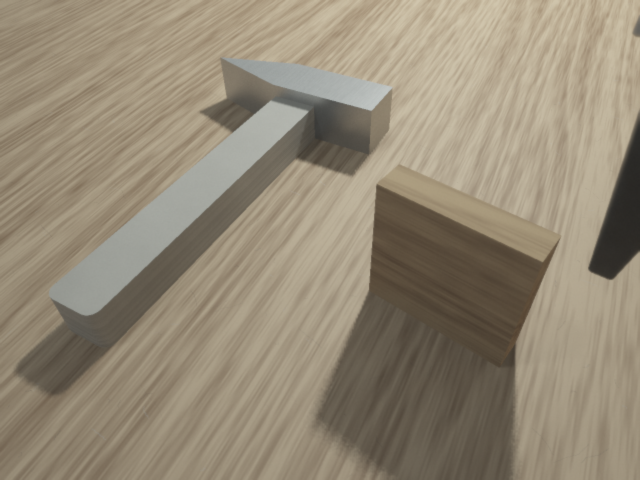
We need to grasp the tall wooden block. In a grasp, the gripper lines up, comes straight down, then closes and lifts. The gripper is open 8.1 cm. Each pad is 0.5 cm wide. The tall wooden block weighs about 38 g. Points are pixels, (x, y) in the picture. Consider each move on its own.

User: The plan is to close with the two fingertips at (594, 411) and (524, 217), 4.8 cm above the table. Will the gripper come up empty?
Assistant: Yes.

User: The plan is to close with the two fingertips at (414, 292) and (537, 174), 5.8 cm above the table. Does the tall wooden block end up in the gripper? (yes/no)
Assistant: yes

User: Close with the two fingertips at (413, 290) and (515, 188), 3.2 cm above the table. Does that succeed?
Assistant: Yes.
